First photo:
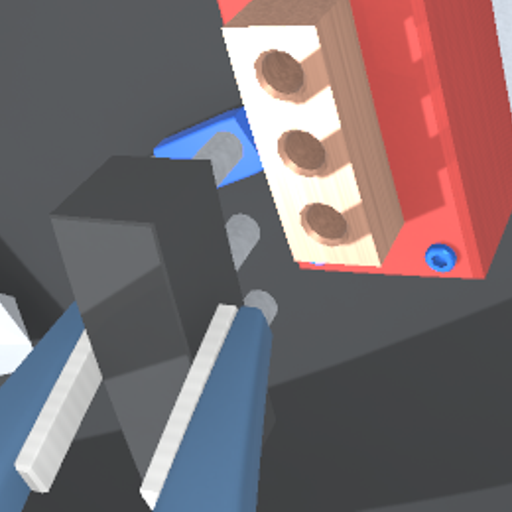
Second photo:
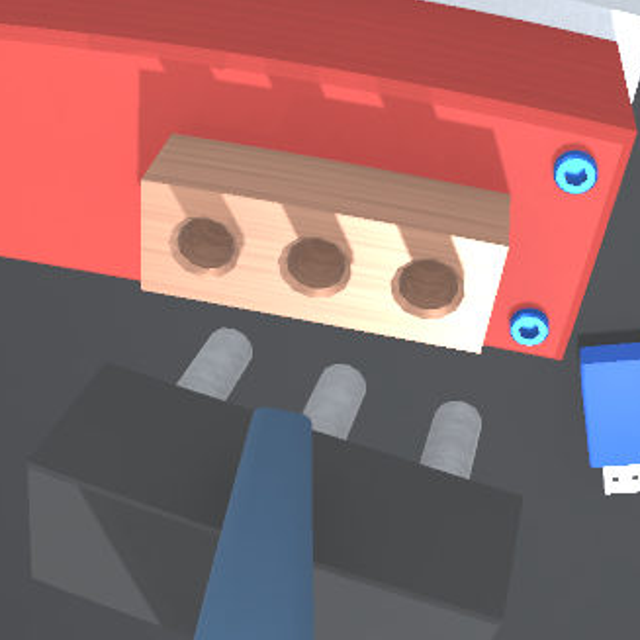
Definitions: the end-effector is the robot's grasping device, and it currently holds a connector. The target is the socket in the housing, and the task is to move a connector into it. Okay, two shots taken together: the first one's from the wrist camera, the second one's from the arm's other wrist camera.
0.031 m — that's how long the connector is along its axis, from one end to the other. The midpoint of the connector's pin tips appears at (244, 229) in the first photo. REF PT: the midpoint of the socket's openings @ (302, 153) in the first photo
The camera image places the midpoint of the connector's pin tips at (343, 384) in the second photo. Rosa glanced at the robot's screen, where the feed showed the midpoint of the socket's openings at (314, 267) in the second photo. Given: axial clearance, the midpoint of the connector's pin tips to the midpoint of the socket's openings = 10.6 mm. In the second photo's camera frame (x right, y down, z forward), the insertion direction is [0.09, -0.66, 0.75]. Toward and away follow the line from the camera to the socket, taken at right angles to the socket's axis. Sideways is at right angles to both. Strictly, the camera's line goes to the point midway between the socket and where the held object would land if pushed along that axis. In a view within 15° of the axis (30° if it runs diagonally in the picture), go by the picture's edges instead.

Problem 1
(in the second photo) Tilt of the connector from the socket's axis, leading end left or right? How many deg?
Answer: right, 7°

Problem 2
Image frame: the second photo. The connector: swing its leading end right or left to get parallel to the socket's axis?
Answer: left

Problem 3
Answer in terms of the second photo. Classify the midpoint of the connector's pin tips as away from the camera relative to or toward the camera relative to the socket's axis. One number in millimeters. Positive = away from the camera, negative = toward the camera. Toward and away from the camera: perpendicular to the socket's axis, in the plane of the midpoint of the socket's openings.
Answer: 5.2

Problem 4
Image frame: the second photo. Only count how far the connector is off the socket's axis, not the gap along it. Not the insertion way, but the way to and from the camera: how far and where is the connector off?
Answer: 5.2 mm too far from the camera

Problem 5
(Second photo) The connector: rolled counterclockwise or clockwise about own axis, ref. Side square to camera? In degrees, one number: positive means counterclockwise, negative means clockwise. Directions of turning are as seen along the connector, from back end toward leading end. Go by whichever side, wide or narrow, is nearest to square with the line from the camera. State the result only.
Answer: 9

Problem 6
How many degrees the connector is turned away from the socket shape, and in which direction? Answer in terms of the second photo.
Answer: 4° clockwise

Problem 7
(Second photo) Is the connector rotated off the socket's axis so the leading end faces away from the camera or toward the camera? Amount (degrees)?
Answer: away, 6°

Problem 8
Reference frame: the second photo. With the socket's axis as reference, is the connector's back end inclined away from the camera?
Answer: no
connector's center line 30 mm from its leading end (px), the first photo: (147, 364)
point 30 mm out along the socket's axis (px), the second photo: (250, 473)
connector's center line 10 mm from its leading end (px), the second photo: (316, 442)
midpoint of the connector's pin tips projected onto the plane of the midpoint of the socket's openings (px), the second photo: (358, 320)
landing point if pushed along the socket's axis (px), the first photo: (276, 184)
